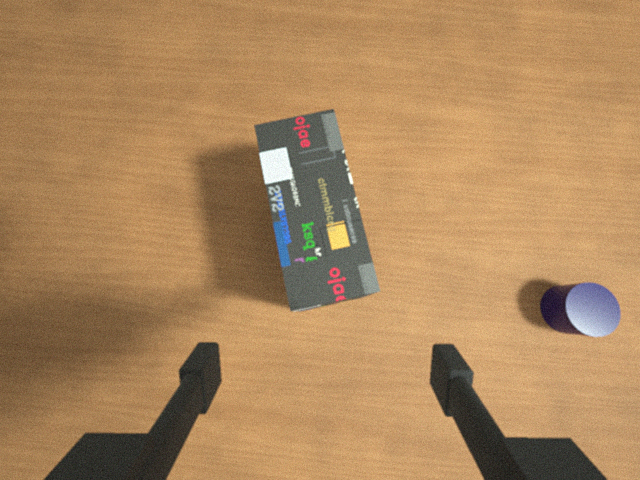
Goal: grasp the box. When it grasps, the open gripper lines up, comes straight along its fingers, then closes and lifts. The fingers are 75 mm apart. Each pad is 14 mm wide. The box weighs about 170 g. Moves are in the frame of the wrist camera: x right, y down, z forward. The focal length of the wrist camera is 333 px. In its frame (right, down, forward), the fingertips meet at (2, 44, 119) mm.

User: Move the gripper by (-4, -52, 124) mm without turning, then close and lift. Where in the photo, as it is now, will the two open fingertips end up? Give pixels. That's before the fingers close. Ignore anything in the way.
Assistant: (266, 228) and (368, 229)

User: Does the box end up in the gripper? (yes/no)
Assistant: yes
